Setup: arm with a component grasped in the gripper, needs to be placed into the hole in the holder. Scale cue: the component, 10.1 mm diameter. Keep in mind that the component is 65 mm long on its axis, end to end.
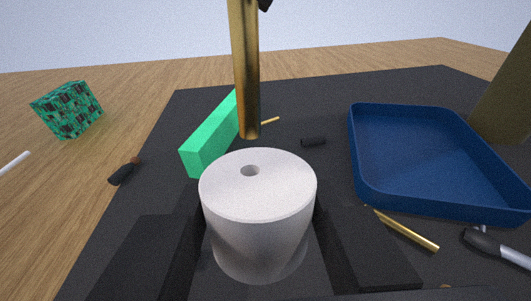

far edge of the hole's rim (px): (249, 164)
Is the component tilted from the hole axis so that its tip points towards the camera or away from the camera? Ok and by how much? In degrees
6° away
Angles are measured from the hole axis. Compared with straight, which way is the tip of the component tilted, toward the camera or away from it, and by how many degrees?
Away from the camera, 6°
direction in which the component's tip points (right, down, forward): [-0.01, 0.80, 0.61]
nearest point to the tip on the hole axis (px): (247, 133)
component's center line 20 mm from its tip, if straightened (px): (248, 90)
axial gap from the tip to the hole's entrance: 21 mm
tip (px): (250, 133)
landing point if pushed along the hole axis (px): (252, 169)
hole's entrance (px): (250, 170)
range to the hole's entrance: 10.6 cm
